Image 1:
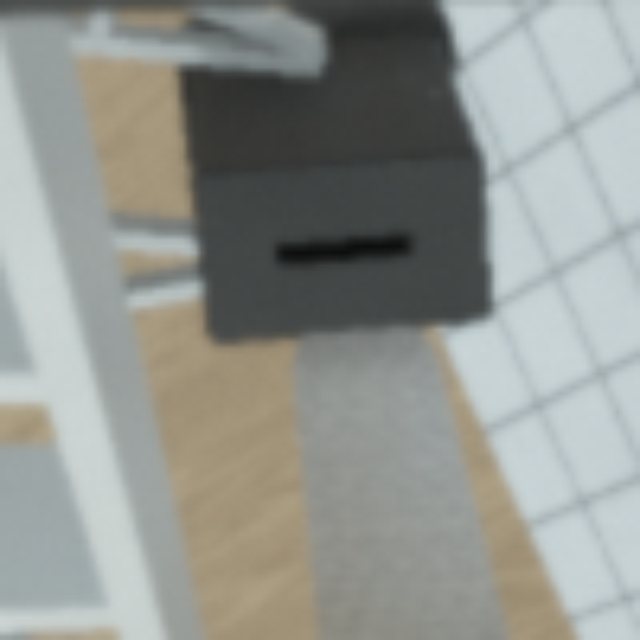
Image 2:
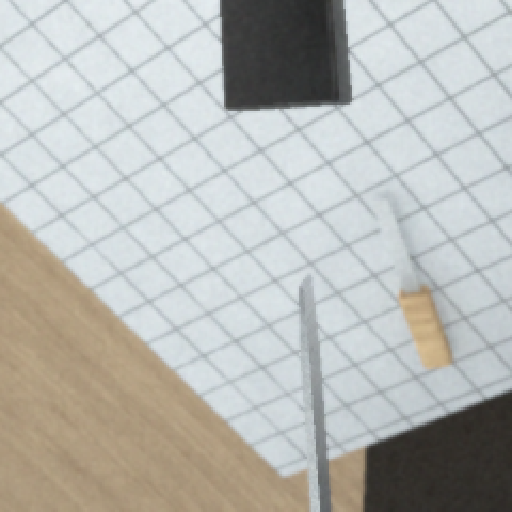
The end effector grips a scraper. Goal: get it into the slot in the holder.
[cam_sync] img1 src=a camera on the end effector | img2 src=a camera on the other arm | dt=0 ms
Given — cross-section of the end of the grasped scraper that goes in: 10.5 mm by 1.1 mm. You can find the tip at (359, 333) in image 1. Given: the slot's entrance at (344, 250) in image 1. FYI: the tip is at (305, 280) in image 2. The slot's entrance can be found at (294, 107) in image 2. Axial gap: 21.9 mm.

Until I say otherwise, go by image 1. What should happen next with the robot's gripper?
It's lined up and straight, so push it straight in.
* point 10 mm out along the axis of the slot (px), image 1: (351, 286)
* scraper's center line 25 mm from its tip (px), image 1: (379, 450)
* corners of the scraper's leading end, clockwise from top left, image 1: (300, 335), (418, 325), (418, 332), (300, 342)
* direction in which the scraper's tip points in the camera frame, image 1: [-0.09, -0.48, 0.87]
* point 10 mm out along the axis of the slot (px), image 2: (299, 183)
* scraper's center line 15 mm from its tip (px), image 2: (314, 409)
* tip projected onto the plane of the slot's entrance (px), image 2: (294, 107)
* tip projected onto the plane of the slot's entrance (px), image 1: (345, 249)
